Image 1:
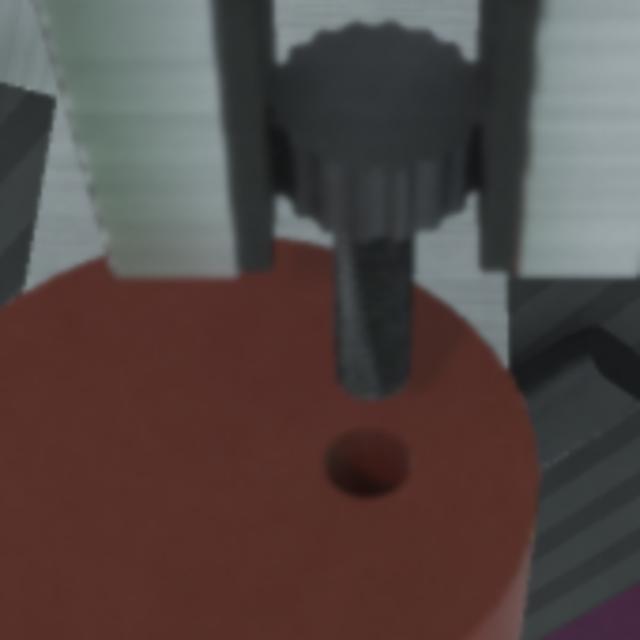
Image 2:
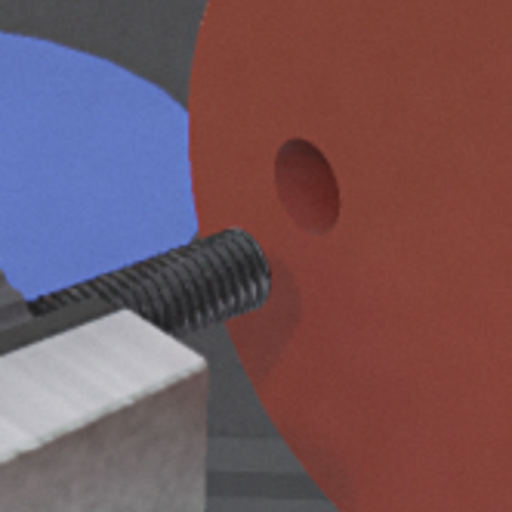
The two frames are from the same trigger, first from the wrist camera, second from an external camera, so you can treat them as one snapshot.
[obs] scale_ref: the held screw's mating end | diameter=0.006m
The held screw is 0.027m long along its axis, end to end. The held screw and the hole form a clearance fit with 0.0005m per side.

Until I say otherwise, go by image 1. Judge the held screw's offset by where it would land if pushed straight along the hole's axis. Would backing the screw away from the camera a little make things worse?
Yes
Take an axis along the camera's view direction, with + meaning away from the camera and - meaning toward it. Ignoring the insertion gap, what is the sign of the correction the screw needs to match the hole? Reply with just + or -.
-
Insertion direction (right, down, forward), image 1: [0.00, 0.53, 0.85]
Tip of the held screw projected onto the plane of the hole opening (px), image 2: (300, 247)
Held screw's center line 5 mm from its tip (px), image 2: (189, 288)
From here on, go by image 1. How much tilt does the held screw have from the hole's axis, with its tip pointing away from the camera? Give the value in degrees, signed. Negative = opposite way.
0.0
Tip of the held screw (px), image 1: (372, 373)
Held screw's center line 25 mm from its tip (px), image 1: (376, 121)
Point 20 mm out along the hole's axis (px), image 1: (367, 283)
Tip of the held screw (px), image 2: (246, 267)
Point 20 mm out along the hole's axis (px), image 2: (75, 270)
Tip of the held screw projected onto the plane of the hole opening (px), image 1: (372, 414)
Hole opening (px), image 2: (306, 187)
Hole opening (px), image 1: (367, 462)
